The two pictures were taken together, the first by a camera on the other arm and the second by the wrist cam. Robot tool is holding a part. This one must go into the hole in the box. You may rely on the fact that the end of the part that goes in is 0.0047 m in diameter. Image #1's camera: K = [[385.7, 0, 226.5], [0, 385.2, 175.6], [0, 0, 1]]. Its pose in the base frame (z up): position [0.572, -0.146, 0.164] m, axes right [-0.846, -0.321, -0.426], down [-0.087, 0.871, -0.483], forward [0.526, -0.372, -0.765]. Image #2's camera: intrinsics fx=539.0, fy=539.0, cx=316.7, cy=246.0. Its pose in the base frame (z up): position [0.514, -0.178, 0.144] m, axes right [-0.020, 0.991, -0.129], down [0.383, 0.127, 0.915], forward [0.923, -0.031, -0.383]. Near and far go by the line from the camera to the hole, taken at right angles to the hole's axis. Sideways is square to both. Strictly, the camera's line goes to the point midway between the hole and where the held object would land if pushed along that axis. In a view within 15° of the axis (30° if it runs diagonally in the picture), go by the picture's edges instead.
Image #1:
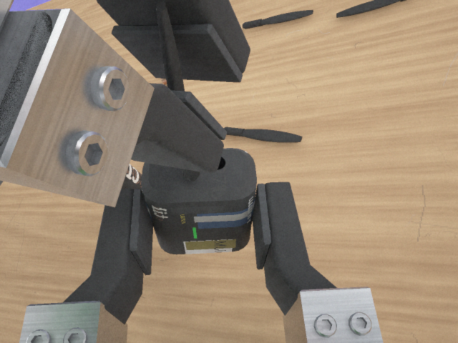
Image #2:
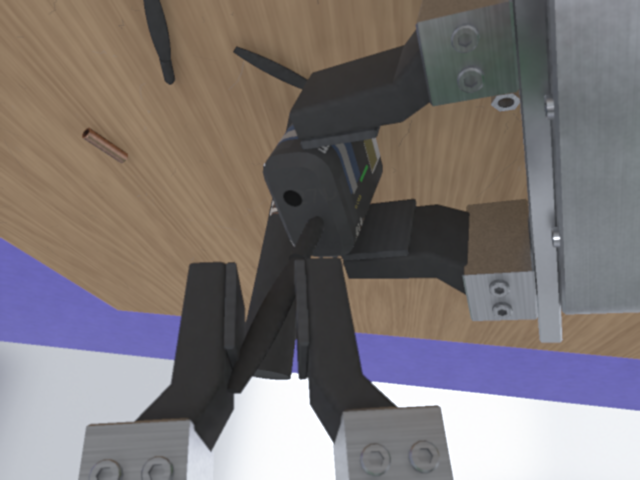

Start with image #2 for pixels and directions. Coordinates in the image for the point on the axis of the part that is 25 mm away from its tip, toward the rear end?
x=282, y=293
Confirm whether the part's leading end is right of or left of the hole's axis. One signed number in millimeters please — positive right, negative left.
8.2
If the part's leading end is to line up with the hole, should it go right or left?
left
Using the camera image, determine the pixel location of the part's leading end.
x=318, y=220
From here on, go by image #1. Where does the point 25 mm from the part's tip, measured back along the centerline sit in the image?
x=180, y=111
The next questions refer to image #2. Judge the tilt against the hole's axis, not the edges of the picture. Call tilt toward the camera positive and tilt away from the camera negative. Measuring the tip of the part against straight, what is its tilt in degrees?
+3°
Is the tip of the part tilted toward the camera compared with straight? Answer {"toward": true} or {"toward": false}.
{"toward": true}
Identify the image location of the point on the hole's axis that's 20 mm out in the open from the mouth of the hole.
x=262, y=251
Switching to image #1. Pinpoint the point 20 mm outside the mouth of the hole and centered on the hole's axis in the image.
x=215, y=113
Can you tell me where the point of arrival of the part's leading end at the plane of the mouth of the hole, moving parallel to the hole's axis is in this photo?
x=192, y=177
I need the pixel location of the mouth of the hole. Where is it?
x=216, y=162
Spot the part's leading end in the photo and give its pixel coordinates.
x=192, y=177
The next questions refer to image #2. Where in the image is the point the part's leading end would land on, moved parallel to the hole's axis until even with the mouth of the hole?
x=318, y=219
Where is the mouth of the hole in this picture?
x=292, y=198
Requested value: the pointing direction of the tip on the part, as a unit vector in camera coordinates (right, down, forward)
[0.32, -0.68, 0.65]
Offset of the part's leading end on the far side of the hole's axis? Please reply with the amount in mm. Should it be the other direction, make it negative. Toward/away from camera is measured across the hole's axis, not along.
2.2
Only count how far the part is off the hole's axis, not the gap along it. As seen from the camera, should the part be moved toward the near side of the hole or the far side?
near
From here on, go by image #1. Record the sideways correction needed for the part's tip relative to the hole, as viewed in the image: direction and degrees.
Left, 2°
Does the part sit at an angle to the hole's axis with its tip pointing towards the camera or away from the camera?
towards
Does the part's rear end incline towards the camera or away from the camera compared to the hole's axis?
away
